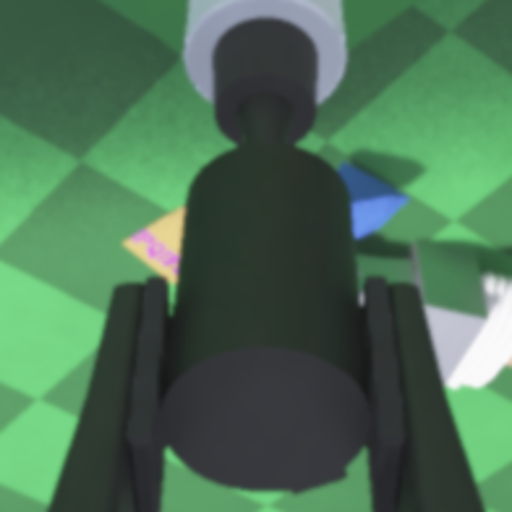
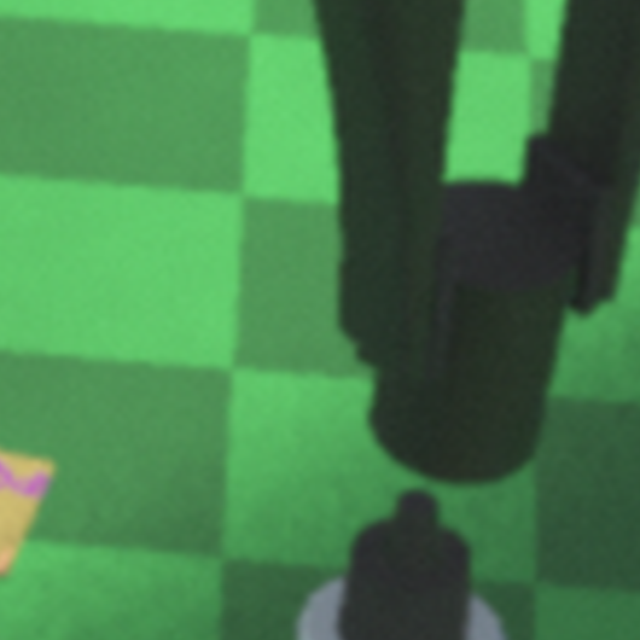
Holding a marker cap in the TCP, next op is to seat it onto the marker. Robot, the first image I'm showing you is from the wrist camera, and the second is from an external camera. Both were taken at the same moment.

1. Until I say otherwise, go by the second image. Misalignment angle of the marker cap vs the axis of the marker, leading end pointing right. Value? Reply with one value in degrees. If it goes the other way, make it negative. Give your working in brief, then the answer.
Leading end at [452, 429]
20 mm back along its center line: [481, 293]
If it were straight, that would be at [469, 285]
The difference has a component of 11.9 px right
At about 9.18 px/mm, that's 11.9 / 9.18 = 1.3 mm
Its rear end leans asin(1.3 / 20) = 4° that way, so its leading end points left
Answer: -4
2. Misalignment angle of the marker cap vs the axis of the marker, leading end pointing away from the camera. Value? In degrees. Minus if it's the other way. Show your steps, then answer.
If it were straight, the marker cap would be seen about 52° from end-on
It's seen about 49° from end-on
Its rear end leans 52 - 49 = 3° toward the camera, so its leading end points away from the camera
Answer: +3
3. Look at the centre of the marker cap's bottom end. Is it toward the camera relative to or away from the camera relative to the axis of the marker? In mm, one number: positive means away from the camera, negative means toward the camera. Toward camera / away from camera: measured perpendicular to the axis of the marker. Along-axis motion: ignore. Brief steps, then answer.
The second image: leading end at [452, 429], marker at [417, 501]
The first image: leading end at [268, 207], marker at [265, 153]
Let g be the gap along the axis, d the offset away from the second image's camera, and s the offset to the right in the second image
s ≈ 2.9 mm
In the second image it looks 8.5 mm out along the axis: 0.78 g + 0.62 d = 8.5
In the first image it looks 0.4 mm across the axis (right is positive): -0.68 d - 0.73 s = 0.4
Solving: g = 13.8 mm, d = -3.7 mm
Answer: -3.7
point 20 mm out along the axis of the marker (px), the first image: [265, 279]
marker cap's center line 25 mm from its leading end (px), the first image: [266, 389]
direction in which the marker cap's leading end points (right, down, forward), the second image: [-0.09, 0.78, 0.62]
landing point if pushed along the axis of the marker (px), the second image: [440, 524]
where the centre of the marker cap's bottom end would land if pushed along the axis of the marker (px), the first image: [268, 126]
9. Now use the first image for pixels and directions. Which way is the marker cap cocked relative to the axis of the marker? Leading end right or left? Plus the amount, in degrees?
right, 1 deg
